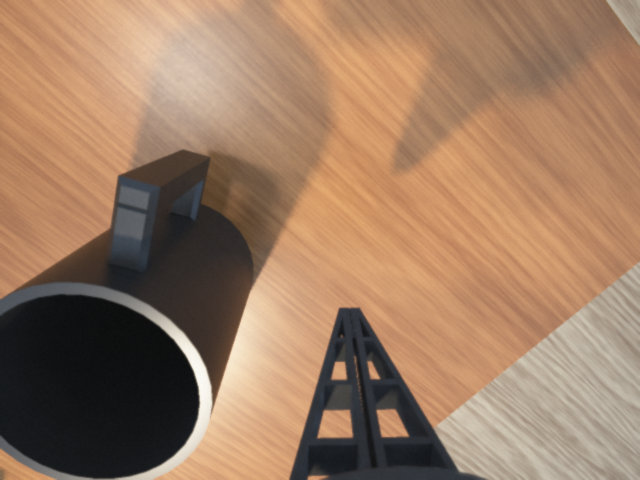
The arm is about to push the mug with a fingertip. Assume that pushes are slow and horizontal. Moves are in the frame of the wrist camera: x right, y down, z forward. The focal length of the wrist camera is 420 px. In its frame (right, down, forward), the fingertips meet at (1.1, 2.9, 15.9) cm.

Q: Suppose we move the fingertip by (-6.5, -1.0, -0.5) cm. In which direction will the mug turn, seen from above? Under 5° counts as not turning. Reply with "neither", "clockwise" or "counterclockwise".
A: counterclockwise
